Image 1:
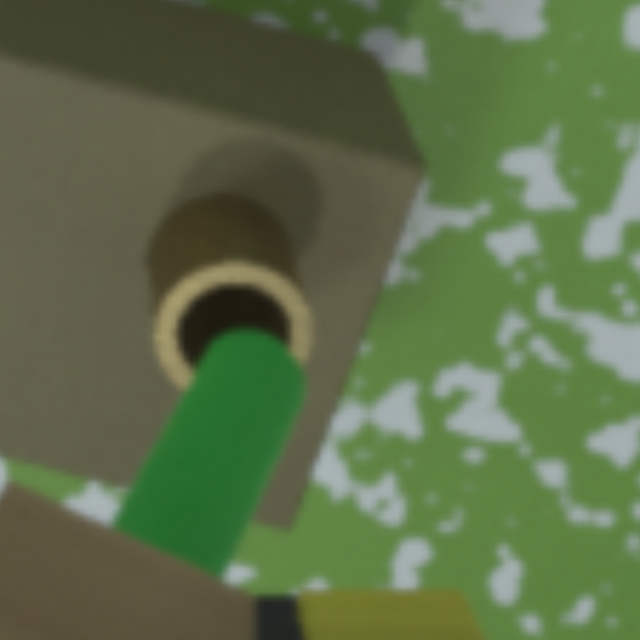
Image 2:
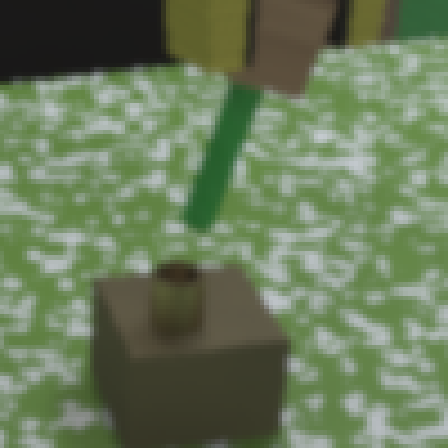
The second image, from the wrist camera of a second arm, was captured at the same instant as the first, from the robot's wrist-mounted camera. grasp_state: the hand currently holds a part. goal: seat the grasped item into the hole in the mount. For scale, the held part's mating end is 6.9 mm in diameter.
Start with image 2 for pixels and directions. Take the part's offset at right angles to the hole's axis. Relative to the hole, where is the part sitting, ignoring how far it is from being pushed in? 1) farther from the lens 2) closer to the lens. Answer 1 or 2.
2
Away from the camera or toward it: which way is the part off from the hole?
toward
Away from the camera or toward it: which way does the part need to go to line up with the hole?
away
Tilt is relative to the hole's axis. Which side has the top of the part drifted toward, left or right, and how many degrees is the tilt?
Right, 16.4°
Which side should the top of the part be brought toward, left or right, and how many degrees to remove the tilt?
Left, 16.4°
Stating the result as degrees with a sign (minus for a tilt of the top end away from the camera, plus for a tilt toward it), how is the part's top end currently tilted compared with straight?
-10.8°
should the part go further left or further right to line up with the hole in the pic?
further left
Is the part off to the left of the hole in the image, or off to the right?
It's off to the right.
